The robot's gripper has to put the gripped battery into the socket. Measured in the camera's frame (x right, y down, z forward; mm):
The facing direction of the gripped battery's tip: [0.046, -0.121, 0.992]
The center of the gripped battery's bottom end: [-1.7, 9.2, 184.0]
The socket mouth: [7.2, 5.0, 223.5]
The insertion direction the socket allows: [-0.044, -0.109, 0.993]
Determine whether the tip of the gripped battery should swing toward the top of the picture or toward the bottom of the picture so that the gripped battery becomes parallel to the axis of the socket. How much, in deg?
down, 1°
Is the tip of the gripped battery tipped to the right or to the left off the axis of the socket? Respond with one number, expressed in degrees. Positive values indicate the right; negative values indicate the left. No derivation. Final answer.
5
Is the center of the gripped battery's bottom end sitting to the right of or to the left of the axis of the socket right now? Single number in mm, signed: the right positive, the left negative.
-10.6
